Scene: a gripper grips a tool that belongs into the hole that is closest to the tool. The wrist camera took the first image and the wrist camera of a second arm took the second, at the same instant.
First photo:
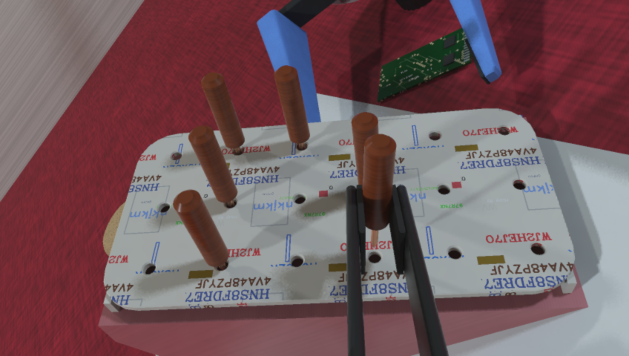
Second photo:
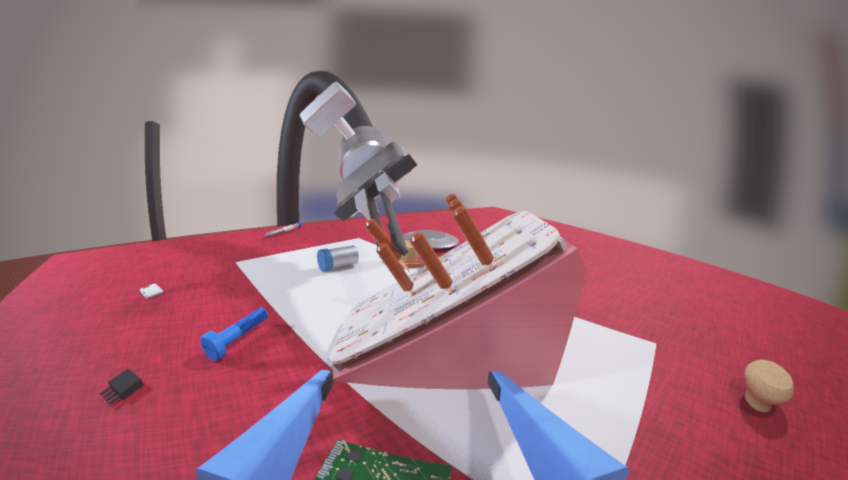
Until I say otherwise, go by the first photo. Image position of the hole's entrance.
(374, 256)
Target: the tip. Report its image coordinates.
(373, 247)
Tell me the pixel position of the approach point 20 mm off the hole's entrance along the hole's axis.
(371, 227)
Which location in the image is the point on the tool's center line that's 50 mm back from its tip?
(379, 151)
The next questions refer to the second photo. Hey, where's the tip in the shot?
(410, 272)
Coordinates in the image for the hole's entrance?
(414, 278)
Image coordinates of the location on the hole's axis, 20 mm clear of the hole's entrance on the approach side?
(401, 259)
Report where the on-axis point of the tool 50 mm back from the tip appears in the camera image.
(371, 225)
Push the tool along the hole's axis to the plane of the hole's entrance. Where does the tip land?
(414, 278)
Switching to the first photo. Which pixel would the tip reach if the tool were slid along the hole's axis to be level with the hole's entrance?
(374, 256)
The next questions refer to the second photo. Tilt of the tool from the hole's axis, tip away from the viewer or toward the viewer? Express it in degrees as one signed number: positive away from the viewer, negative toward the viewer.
2
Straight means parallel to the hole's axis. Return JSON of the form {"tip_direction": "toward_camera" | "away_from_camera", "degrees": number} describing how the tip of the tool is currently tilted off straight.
{"tip_direction": "away_from_camera", "degrees": 2}
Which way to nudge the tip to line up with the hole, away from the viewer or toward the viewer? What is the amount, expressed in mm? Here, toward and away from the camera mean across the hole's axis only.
0 mm
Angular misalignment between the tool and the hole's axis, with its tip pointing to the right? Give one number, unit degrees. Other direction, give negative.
5
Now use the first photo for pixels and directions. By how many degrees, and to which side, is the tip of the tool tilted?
5° to the left
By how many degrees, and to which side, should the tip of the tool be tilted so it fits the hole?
5° to the right
